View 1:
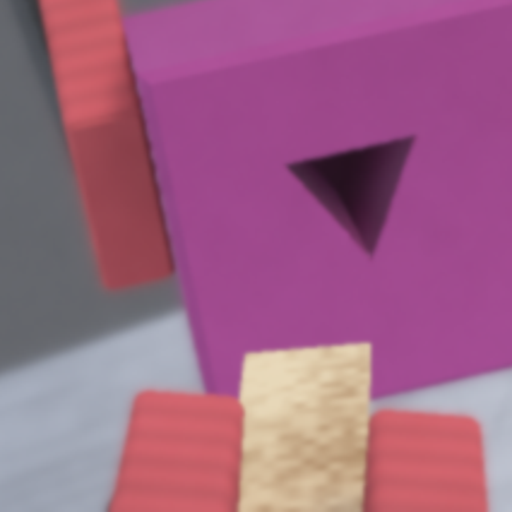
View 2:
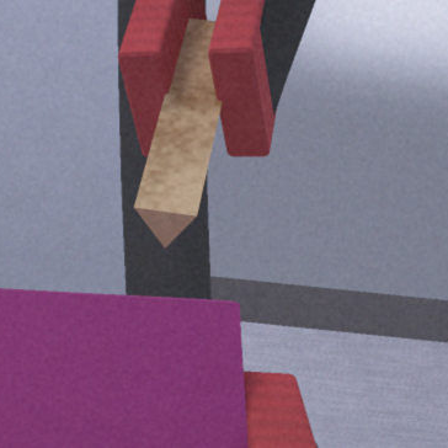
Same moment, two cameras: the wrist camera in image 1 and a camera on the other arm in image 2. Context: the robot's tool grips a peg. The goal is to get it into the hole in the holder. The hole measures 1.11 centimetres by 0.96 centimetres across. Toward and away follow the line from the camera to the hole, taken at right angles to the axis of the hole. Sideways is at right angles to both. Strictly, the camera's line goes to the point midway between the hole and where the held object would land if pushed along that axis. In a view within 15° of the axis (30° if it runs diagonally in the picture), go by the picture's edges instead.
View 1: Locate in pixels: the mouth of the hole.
[357, 187]
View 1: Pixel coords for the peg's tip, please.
[311, 381]
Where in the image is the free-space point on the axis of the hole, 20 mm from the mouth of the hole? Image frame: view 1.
[401, 265]
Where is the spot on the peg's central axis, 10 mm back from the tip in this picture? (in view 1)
[307, 450]
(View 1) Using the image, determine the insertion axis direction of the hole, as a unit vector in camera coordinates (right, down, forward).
[-0.08, -0.16, 0.98]
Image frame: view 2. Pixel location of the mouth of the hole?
[101, 350]
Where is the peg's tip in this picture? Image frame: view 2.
[165, 224]
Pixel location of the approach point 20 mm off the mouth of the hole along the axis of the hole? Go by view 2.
[105, 227]
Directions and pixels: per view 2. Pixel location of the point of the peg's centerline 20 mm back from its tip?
[187, 131]
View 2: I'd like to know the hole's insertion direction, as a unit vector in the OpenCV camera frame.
[-0.10, 0.72, -0.68]
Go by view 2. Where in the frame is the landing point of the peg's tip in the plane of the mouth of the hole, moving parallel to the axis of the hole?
[166, 376]
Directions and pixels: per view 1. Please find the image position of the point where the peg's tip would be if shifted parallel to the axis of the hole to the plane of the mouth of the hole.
[268, 268]
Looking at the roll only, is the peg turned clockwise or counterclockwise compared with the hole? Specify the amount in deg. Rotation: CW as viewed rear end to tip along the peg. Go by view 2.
Clockwise, 4°
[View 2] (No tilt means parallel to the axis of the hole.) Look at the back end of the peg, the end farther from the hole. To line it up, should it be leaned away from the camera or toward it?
Toward it
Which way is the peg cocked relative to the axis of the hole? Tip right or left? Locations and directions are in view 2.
Left
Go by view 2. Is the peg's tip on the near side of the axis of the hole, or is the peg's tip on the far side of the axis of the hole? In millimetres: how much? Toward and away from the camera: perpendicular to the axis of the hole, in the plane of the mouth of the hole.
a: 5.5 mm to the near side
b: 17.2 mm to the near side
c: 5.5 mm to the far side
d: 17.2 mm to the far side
c
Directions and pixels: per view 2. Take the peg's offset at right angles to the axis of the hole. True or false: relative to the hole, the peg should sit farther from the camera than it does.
False
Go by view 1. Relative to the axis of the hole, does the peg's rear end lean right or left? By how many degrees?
Left, 11°
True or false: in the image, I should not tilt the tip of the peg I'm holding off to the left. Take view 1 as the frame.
False
